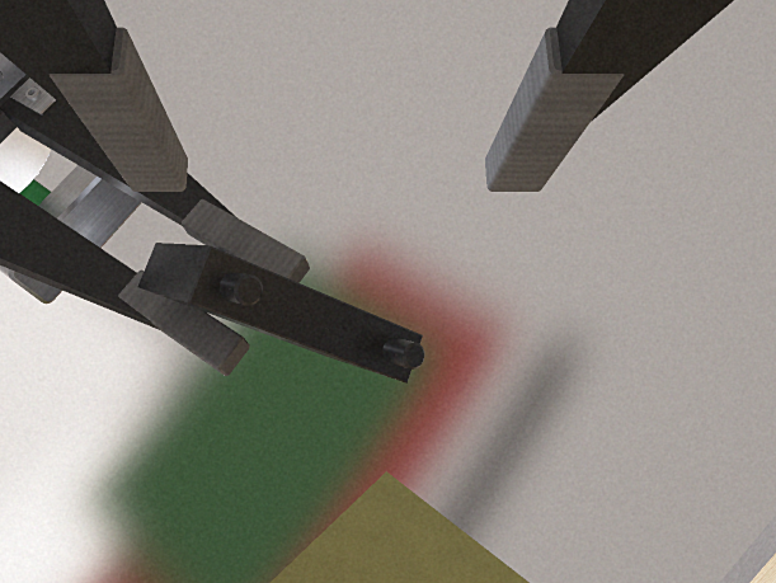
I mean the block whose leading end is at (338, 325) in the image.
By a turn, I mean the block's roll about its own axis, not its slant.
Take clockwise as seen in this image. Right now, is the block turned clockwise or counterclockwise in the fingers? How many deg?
Counterclockwise, 18.7 degrees

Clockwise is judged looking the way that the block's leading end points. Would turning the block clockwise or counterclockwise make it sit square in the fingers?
Counterclockwise

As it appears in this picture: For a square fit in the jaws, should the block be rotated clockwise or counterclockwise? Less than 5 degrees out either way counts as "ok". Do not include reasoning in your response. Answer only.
Clockwise

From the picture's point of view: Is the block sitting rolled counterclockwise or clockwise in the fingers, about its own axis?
Counterclockwise
